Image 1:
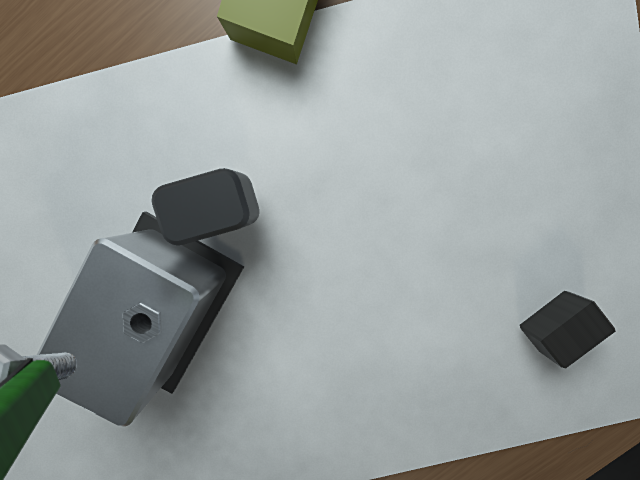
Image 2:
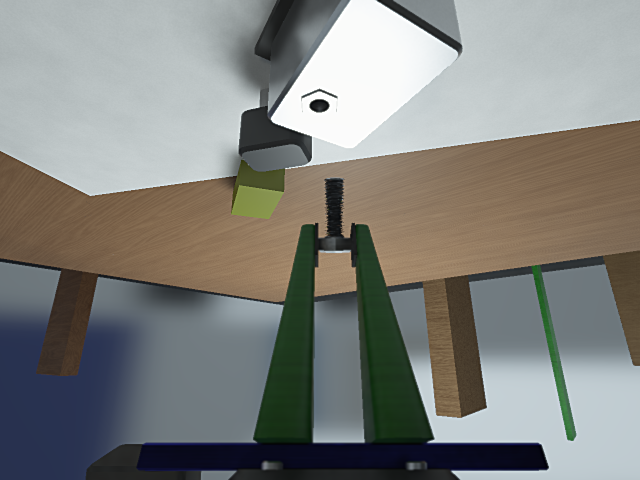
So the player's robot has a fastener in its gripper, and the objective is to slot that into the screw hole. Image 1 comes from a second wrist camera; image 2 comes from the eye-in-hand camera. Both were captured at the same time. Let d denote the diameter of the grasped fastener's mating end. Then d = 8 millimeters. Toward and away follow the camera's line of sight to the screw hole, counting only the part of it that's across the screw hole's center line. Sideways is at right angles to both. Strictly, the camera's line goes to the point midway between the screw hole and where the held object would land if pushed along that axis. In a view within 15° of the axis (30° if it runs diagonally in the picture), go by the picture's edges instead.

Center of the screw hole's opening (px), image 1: (140, 323)
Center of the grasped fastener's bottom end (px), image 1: (64, 365)
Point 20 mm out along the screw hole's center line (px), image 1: (111, 344)
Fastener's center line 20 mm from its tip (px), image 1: (8, 373)
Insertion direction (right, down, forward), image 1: [0.00, -0.12, 0.99]
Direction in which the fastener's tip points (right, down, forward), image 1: [0.01, 0.25, 0.97]
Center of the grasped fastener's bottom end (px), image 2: (334, 178)
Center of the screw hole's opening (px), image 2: (319, 105)
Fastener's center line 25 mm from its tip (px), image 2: (334, 243)
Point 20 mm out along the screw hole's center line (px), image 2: (319, 146)
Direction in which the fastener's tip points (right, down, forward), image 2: [-0.01, -1.00, -0.05]
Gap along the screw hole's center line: 34.7 mm
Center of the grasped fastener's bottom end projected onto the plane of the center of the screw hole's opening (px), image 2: (332, 105)
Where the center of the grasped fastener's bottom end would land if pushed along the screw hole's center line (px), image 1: (127, 324)
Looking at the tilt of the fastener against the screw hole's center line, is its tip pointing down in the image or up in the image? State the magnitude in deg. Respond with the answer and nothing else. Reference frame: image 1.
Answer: Down, 18°
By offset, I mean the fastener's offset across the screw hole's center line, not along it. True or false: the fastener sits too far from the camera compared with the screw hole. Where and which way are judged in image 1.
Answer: True
